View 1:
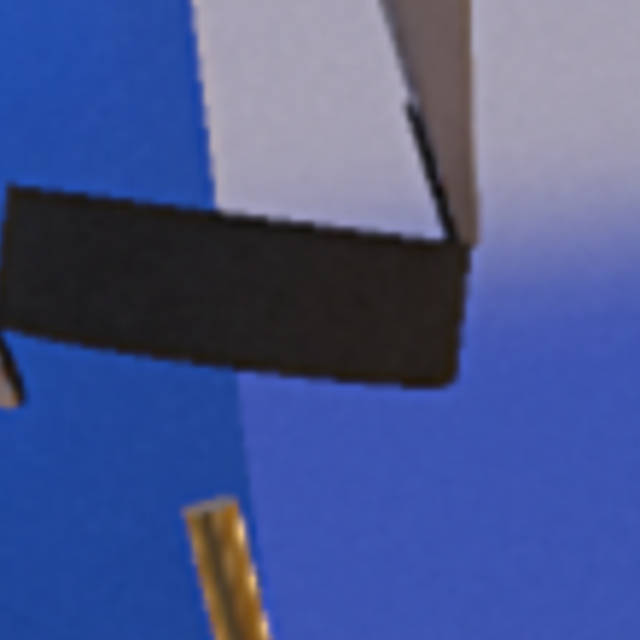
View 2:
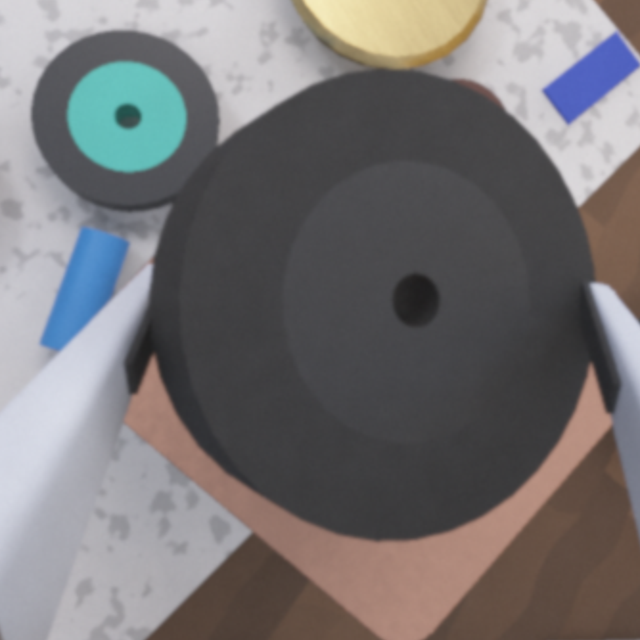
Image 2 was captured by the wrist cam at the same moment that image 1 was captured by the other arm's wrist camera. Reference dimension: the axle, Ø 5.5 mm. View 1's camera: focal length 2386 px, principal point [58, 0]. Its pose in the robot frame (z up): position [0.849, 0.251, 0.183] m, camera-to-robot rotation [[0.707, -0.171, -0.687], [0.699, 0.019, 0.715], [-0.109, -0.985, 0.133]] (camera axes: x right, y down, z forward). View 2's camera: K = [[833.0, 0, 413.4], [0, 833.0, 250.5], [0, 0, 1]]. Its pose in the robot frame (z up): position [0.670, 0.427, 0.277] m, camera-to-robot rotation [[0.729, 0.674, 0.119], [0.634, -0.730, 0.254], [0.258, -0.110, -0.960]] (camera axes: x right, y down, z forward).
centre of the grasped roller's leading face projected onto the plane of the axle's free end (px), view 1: [250, 478]
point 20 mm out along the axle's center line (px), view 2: [318, 380]
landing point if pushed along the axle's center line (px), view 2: [350, 293]
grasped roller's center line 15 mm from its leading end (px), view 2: [416, 300]
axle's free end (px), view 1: [210, 506]
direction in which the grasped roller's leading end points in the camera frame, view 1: [-0.13, 0.99, -0.08]
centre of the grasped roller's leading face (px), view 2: [356, 301]
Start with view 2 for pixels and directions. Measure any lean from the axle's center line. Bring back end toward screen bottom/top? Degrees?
Toward screen bottom, 5°
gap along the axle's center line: 13.5 mm
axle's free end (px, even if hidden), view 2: [315, 353]
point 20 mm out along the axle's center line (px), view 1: [164, 316]
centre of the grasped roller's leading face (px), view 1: [220, 354]
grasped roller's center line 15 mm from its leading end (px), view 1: [237, 213]
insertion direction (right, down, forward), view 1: [0.24, 0.97, 0.00]
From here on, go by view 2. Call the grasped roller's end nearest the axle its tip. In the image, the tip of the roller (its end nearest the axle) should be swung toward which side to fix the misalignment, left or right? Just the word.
right
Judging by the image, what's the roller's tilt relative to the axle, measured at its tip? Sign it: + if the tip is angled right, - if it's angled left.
-21°
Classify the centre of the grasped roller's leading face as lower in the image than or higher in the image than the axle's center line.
higher
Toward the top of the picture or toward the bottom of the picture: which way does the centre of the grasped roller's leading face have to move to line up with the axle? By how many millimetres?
down, 8.3 mm
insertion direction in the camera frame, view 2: [-0.14, -0.03, 0.99]
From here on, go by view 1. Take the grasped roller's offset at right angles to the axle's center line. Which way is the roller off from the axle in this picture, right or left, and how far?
Right, 4.8 mm
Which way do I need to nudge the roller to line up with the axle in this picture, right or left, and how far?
Left, 4.8 mm
